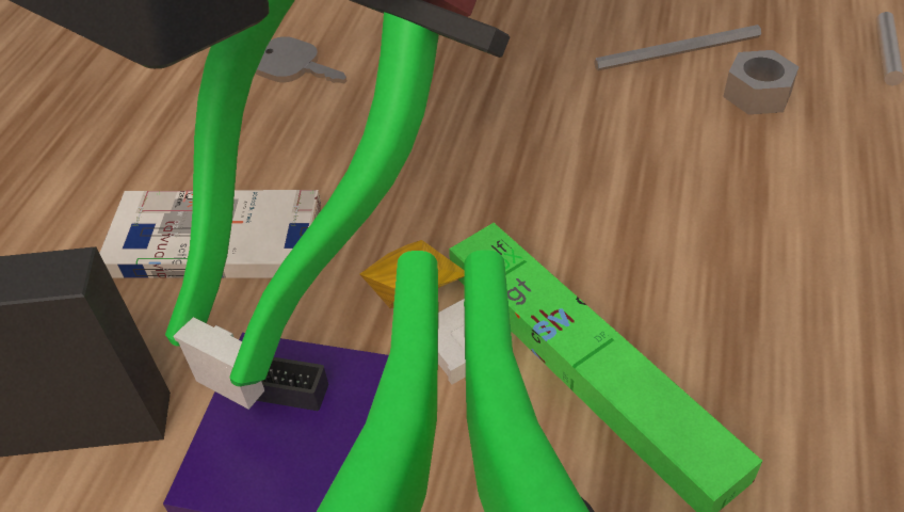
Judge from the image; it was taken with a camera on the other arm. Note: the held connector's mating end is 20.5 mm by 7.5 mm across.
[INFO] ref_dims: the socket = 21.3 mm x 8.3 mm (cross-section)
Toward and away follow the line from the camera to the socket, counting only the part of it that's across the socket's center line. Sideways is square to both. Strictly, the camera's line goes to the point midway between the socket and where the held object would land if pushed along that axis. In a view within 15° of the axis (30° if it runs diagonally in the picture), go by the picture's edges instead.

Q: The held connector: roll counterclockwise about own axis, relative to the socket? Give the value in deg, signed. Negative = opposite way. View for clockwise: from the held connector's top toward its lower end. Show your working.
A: Across its lower end, its midline runs from (222, 395) to (238, 377)
Matched to the socket, that would run from (225, 396) to (235, 376)
So it's rolled about 18° clockwise
=> -18

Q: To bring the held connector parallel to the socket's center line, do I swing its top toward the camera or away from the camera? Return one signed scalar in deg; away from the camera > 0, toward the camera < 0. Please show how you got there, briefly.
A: If it were straight, the held connector would be seen about 37° from end-on
It's seen about 37° from end-on
Its top leans 37 - 37 = 0°
=> 0

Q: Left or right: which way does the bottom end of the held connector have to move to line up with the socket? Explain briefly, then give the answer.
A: Lower end at (230, 386), socket at (283, 373)
Gap along the axis ≈ 7.8 mm
Pushed straight in, it lands at (236, 400)
Its miss has a component of 53.5 px left
Scale that way ≈ 3.31 px/mm
Offset = 53.5 / 3.31 = 16.2 mm
=> right

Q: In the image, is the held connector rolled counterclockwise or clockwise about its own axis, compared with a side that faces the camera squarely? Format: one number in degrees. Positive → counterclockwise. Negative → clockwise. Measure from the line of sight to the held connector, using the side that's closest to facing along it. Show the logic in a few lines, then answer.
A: Across its lower end, its midline runs from (222, 395) to (238, 377)
Square to the camera, that would run from (218, 391) to (242, 381)
So it's rolled about 32° counterclockwise
=> 32

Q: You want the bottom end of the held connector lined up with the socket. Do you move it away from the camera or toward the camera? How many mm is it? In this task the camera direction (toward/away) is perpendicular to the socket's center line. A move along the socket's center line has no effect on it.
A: away, 3.3 mm

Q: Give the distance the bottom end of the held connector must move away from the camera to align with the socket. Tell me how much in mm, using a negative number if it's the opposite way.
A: 3.3

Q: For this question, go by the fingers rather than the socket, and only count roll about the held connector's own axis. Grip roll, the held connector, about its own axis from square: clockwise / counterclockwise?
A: counterclockwise

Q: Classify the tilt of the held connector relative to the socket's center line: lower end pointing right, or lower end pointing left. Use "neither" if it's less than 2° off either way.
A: neither

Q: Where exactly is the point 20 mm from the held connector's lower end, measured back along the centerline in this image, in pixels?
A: (214, 347)

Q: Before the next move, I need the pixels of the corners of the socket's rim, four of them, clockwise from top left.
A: (256, 357), (319, 367), (311, 389), (247, 379)

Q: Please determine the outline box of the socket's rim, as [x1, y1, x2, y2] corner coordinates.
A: [247, 357, 319, 389]

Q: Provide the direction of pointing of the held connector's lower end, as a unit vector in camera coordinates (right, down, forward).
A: [0.05, 0.67, 0.74]

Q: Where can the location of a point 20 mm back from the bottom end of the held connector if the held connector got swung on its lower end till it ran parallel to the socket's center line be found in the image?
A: (214, 347)

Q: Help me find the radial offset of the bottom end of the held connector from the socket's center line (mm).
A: 16.5 mm

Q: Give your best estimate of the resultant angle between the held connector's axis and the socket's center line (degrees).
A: 0°
